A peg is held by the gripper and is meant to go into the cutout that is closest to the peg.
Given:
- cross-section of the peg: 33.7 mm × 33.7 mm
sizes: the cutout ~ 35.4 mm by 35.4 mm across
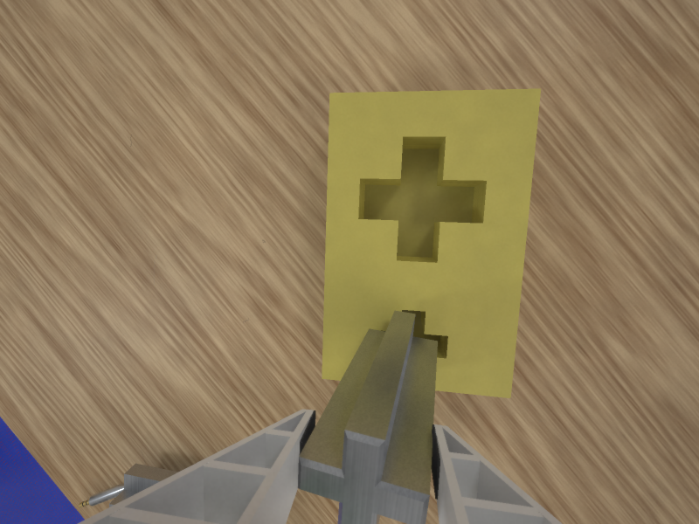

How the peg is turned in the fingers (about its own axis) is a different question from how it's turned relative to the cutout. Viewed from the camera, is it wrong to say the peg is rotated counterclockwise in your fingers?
Yes
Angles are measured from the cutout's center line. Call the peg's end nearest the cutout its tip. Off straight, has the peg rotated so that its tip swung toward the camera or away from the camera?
Toward the camera
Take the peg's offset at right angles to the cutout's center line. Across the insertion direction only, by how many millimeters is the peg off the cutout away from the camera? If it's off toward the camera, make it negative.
-2.9 mm
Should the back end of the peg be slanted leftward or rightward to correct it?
It should be slanted rightward.
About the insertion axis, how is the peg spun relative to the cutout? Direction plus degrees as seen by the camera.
CW 3°
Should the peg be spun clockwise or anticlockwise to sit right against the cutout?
anticlockwise
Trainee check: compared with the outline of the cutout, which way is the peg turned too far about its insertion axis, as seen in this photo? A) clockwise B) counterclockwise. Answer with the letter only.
A
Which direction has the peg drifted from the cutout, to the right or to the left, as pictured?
It has drifted to the left.
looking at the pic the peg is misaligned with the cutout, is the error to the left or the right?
to the left
